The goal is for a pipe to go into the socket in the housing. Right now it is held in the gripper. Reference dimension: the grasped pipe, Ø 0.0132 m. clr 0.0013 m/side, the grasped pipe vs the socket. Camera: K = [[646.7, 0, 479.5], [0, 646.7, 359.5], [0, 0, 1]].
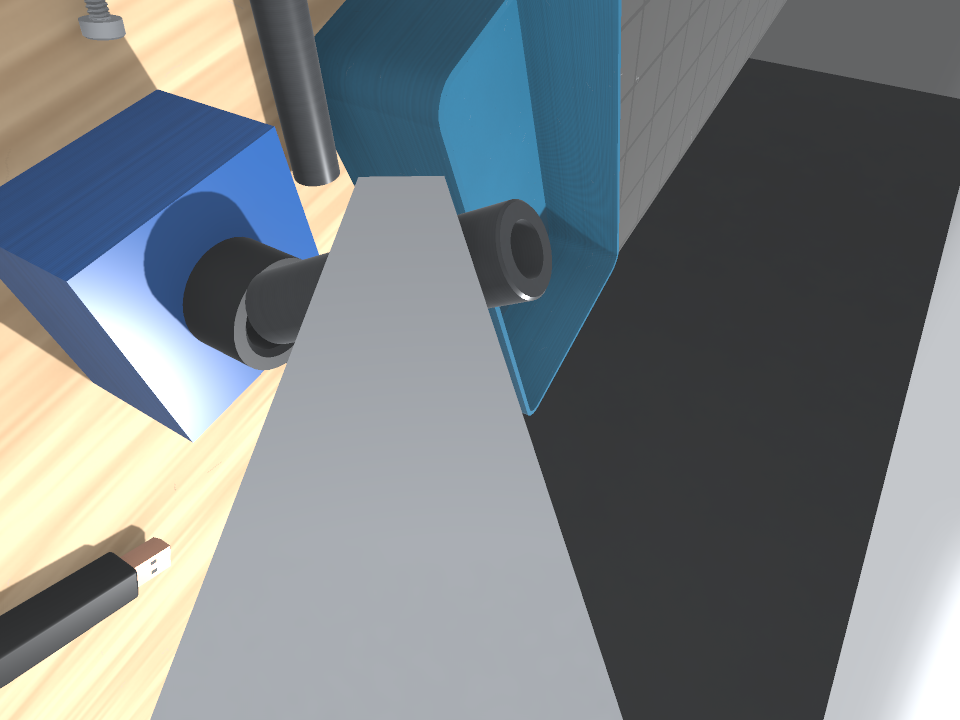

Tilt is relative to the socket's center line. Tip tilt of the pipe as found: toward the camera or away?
As found, the tip is tilted 20.0° away from the camera.
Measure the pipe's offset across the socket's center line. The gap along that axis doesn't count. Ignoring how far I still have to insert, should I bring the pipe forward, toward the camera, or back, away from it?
I should bring it back.
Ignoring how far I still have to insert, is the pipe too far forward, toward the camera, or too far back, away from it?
It's too far forward.
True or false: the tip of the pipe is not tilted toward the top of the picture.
True
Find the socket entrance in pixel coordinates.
x=281, y=315
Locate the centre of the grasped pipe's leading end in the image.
x=278, y=306
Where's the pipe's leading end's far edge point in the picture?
x=308, y=315
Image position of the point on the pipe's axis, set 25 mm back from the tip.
x=378, y=283
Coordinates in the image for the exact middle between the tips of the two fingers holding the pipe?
x=405, y=253
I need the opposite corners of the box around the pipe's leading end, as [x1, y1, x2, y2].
[245, 269, 308, 343]
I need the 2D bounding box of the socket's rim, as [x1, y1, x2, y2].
[251, 277, 308, 351]
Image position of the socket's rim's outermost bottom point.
x=264, y=350
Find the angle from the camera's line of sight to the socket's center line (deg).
51.2
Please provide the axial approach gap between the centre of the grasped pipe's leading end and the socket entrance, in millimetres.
11
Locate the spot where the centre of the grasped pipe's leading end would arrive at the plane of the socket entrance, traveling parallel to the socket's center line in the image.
x=235, y=287
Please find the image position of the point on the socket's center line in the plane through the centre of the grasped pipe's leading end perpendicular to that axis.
x=321, y=333
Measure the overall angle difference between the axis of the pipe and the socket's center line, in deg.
29.8
